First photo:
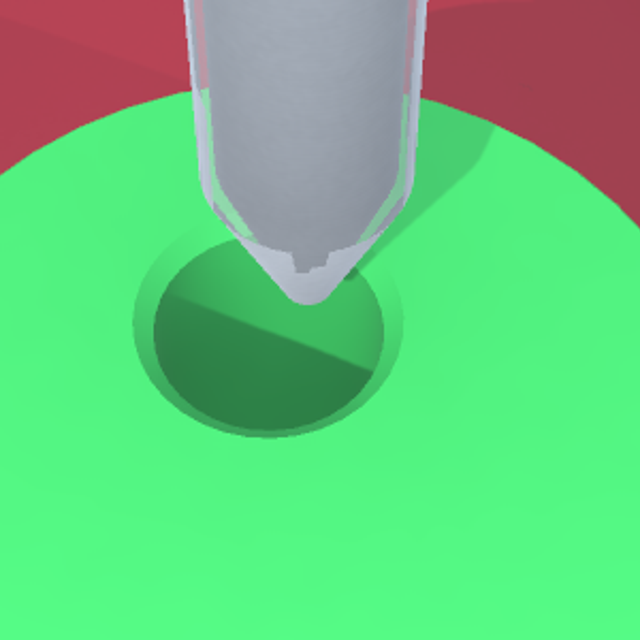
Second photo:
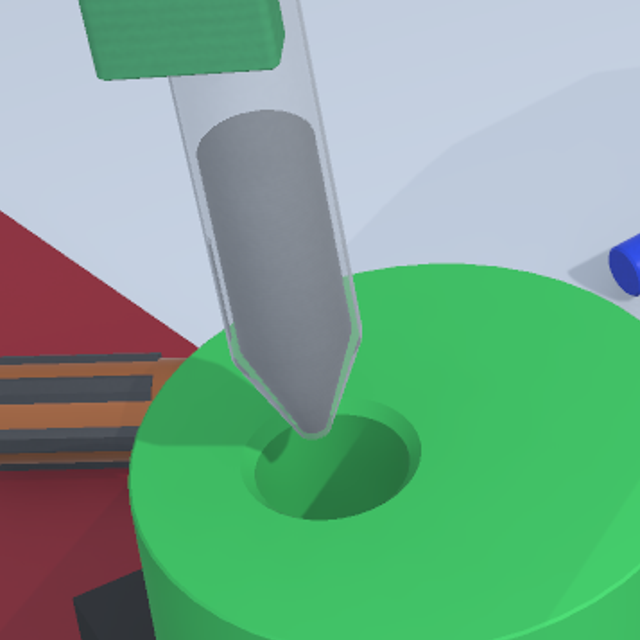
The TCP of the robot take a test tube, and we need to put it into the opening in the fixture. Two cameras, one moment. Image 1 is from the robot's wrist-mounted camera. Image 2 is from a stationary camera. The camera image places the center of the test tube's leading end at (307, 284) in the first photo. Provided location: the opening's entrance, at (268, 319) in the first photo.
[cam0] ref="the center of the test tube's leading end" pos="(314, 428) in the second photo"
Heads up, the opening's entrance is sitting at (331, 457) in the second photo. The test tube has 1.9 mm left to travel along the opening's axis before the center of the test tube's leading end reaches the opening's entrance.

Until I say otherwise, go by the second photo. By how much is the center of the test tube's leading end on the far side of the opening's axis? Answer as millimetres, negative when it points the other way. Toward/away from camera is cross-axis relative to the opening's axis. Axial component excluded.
3.7

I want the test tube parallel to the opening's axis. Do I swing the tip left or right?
Left

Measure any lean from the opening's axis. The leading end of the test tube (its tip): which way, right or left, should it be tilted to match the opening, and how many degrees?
Left, 3°

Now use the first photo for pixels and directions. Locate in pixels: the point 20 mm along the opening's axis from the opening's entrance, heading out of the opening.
(263, 174)

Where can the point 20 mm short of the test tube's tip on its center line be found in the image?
(306, 123)

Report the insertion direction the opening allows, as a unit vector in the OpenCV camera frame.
[-0.03, 0.42, 0.91]

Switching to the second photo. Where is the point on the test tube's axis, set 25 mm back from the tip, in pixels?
(283, 278)

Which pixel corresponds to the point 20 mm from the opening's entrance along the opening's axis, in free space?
(314, 337)

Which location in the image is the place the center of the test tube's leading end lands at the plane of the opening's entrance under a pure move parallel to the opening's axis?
(316, 439)

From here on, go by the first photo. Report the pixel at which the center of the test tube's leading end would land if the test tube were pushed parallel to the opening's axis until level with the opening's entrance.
(307, 297)

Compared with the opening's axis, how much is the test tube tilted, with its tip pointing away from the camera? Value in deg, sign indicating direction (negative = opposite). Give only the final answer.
-3

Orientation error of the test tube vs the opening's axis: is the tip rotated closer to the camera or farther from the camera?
Closer
